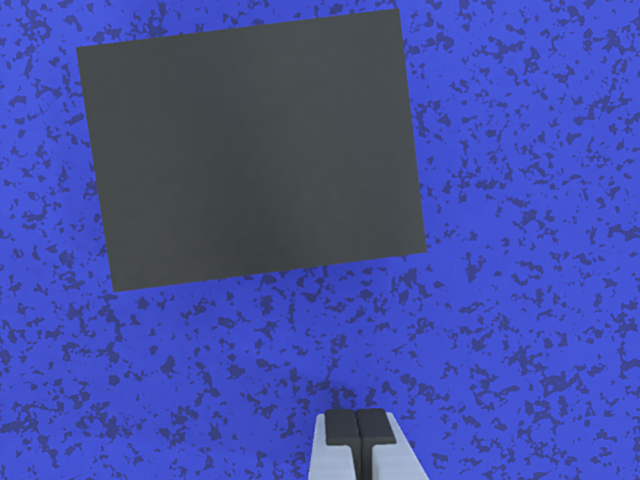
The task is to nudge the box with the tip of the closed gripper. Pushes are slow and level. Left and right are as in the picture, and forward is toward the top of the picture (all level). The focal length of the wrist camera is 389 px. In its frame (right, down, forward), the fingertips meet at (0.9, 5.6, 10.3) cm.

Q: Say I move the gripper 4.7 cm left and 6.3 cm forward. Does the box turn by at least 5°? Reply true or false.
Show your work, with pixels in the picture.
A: The push goes from (355, 451) to (170, 211).
In the picture, it goes mostly up.
The center of mass is at (263, 162).
The push's line passes left of the center of mass.
Pushing up, left of the center of mass, turns it clockwise.
Answer: true
